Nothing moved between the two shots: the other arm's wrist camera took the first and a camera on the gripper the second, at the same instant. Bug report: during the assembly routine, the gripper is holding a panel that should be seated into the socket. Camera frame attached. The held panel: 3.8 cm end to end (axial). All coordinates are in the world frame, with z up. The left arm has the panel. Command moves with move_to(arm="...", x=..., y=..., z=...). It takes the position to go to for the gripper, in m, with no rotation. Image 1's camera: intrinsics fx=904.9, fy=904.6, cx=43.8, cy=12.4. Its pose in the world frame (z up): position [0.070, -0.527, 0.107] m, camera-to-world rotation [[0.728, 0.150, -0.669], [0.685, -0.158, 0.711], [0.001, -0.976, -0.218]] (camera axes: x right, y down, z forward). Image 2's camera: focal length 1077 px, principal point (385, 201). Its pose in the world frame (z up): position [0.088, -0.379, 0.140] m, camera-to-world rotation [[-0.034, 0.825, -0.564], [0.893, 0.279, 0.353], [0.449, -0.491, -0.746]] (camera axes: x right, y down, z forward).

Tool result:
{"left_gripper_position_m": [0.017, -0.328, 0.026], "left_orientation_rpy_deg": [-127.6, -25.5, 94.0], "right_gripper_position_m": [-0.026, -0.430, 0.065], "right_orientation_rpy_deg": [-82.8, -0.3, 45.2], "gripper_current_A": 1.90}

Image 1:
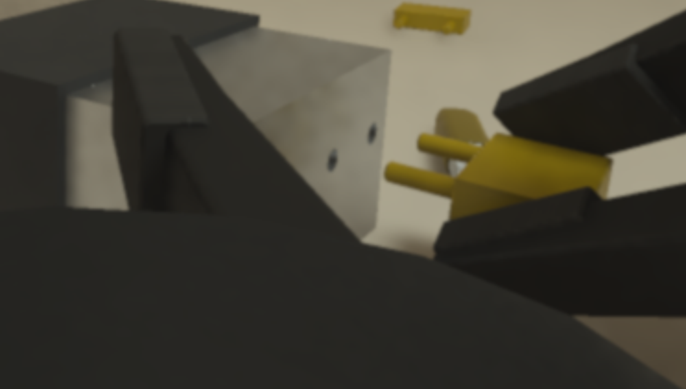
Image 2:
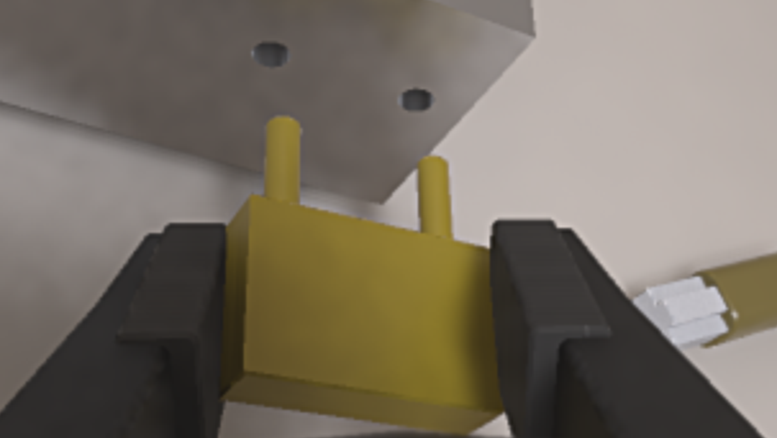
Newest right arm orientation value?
[-82.8, -0.3, 45.2]
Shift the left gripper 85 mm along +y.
move_to(arm="left", x=0.017, y=-0.243, z=0.026)
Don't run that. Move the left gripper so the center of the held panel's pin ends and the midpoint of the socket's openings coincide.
move_to(arm="left", x=0.007, y=-0.331, z=0.026)
